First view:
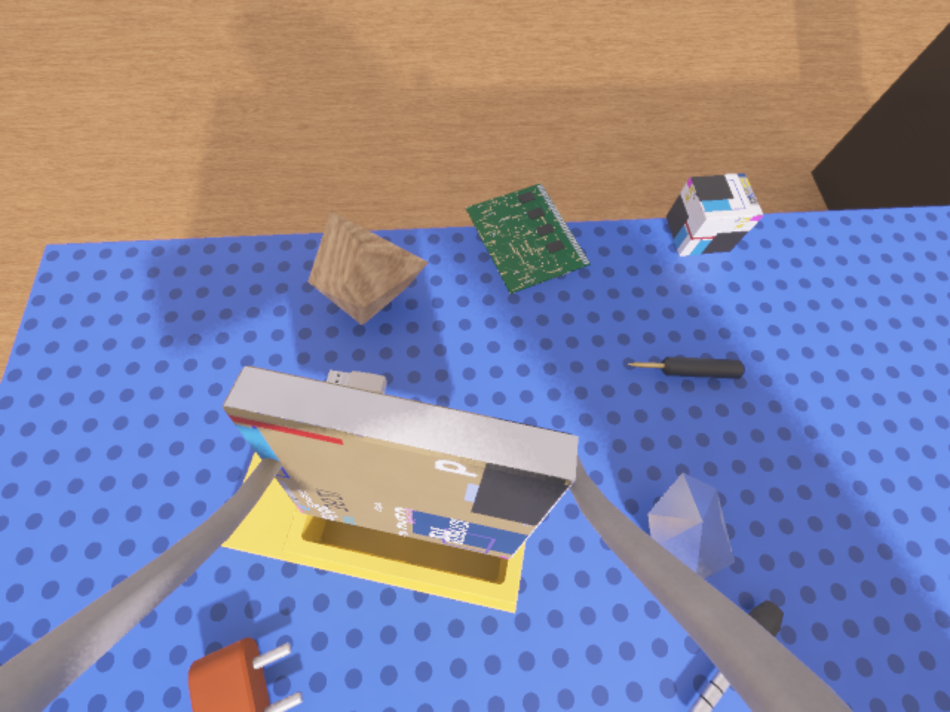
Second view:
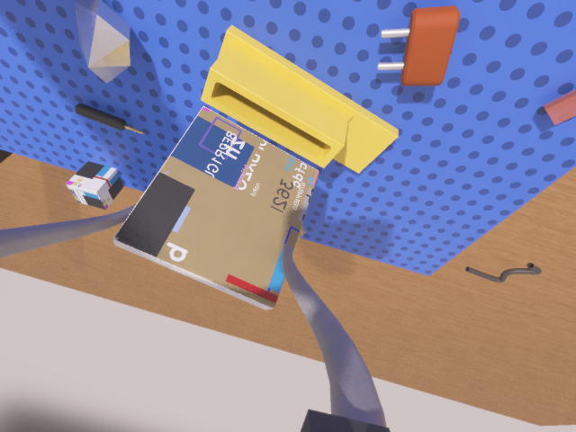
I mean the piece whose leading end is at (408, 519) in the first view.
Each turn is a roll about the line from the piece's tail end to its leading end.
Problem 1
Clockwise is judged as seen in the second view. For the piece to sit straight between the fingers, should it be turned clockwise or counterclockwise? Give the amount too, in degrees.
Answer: 13.5° counterclockwise

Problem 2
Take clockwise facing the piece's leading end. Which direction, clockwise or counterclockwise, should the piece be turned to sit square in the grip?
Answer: Clockwise

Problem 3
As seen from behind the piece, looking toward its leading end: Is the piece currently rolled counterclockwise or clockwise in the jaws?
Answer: Clockwise

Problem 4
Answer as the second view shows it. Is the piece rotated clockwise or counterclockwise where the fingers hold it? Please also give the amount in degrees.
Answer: 13.5° clockwise

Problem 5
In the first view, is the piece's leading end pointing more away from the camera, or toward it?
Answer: Away
